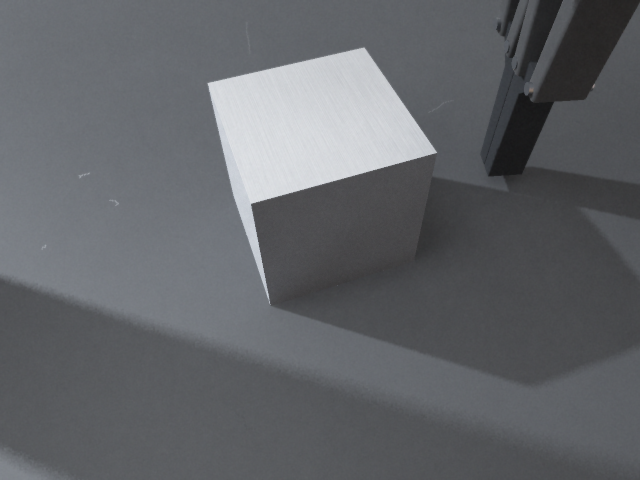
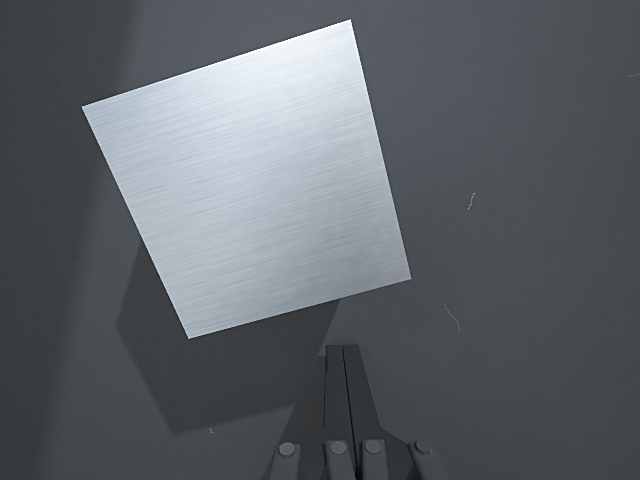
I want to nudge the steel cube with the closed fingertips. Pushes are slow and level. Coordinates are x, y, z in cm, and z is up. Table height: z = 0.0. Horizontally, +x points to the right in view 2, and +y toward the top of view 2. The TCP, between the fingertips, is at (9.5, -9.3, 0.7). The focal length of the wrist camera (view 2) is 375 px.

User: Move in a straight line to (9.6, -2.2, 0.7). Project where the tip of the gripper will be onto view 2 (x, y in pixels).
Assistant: (349, 203)

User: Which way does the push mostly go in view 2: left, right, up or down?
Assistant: up

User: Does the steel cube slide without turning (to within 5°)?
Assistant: No
